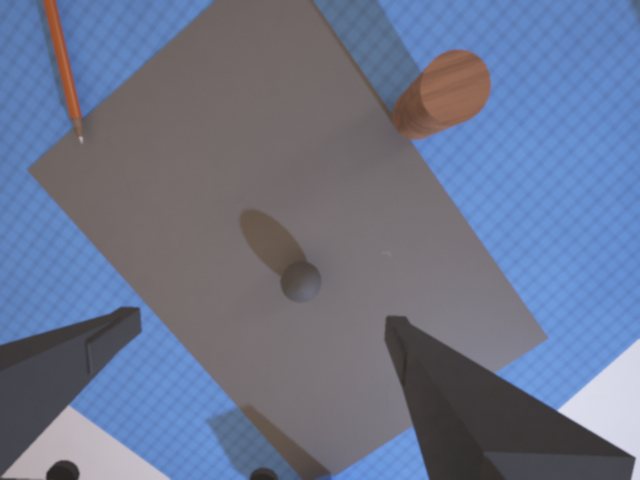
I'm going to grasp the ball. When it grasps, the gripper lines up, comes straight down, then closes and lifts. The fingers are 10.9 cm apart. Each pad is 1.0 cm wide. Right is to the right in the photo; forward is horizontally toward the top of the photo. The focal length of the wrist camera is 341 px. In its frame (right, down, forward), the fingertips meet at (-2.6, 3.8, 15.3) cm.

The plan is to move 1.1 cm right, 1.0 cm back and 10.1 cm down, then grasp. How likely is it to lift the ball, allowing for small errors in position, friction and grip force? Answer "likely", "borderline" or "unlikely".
likely
